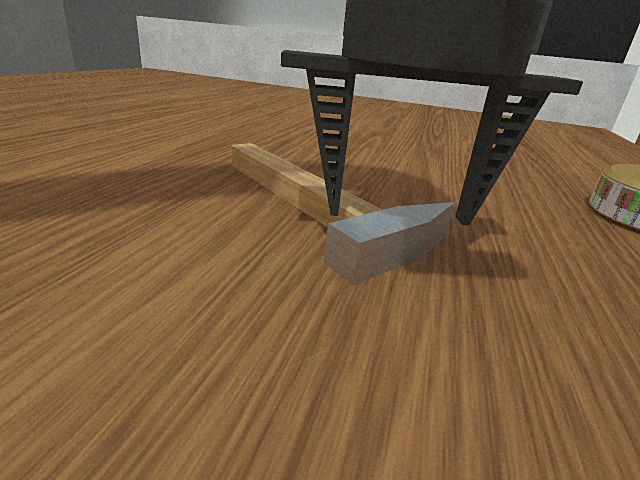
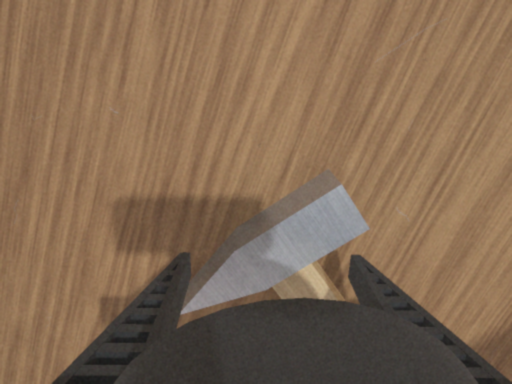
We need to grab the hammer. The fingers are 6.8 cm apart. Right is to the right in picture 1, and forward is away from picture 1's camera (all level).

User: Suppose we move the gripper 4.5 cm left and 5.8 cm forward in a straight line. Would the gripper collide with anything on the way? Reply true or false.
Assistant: true
